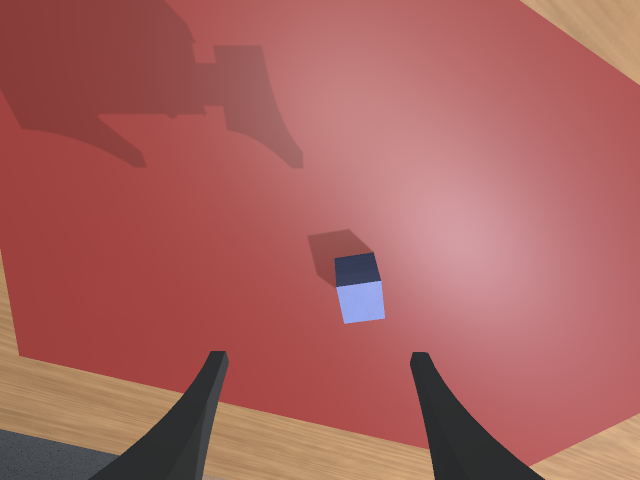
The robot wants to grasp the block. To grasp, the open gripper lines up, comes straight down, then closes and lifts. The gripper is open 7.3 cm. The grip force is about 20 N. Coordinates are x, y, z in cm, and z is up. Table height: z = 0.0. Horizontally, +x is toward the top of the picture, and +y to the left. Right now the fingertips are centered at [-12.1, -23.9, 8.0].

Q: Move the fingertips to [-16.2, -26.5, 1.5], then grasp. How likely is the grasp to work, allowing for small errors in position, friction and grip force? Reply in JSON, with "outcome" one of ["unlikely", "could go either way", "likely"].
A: {"outcome": "could go either way"}

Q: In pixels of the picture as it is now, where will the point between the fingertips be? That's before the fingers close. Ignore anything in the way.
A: [359, 307]
